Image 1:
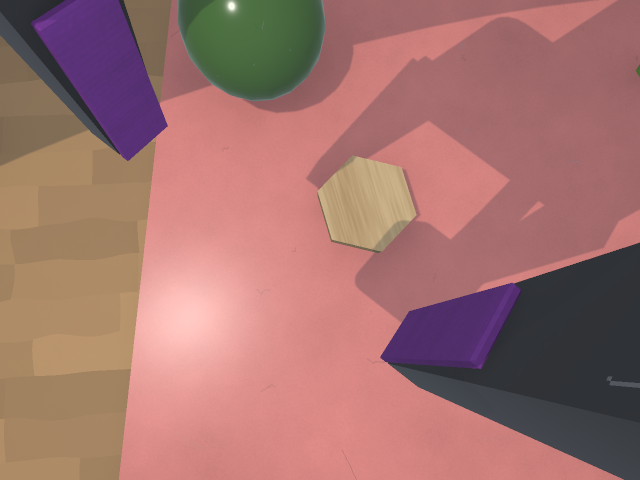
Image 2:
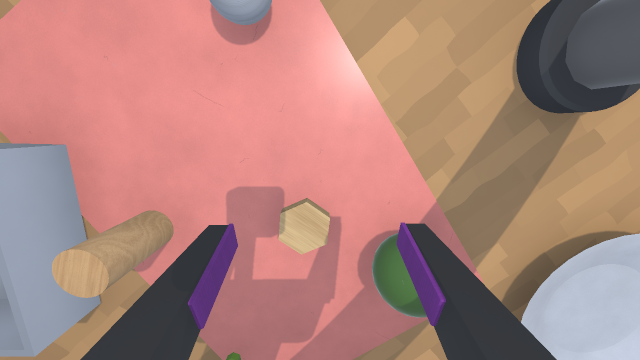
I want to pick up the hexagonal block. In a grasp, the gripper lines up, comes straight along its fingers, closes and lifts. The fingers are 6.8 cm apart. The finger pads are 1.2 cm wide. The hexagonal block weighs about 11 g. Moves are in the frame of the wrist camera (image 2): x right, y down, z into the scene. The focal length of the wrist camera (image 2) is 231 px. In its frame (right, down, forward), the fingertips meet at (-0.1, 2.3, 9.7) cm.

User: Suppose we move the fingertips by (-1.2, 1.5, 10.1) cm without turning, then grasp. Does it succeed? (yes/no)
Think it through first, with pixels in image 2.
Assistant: Open fingertips: (264, 223) and (344, 223)
Their height above the table: 0.8 cm
Way in: clear.
The fingers overlap it by 0.6 cm from their tips.
Width at the pads: 4.2 cm
Once gripped, the pads press on it about 5° from head-on.
Weight: about 11 g
Center of mass: (304, 226)
The pads can hold that.
Answer: yes

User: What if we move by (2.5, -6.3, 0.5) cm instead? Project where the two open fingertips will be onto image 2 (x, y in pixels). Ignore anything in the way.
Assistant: (297, 89) and (450, 89)

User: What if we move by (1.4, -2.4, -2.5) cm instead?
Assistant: (251, 175) and (470, 174)

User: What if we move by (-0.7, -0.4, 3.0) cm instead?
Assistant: (243, 215) and (367, 214)

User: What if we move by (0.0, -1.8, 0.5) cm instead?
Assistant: (240, 190) and (394, 189)

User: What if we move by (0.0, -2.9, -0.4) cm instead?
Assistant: (232, 165) and (401, 164)

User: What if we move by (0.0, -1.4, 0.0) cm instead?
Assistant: (236, 200) and (398, 199)

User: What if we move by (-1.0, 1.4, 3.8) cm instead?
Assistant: (242, 243) and (359, 242)

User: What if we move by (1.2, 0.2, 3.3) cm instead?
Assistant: (278, 224) and (398, 223)
